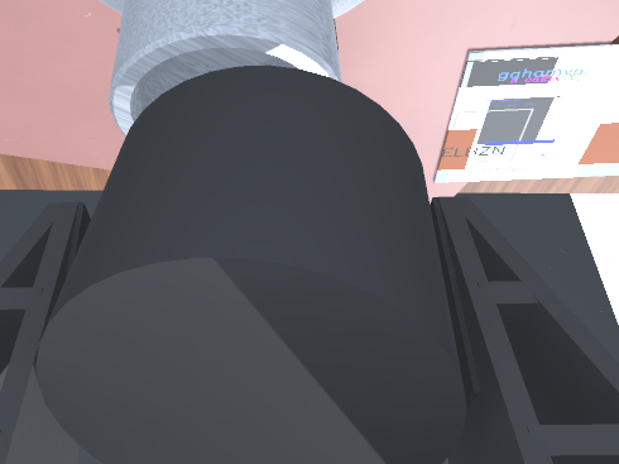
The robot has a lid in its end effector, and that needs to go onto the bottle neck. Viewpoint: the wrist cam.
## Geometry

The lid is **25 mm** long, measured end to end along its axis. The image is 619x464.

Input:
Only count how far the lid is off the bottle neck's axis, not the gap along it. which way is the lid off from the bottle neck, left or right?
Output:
right
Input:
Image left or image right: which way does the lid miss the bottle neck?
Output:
Image right
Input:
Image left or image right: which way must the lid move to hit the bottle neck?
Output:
Image left
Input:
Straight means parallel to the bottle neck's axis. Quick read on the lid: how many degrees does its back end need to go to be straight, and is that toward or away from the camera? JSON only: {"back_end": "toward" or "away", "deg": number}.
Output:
{"back_end": "away", "deg": 17}
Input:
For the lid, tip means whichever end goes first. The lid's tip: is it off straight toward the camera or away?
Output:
Away, by 17°.
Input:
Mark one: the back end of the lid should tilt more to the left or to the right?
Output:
right
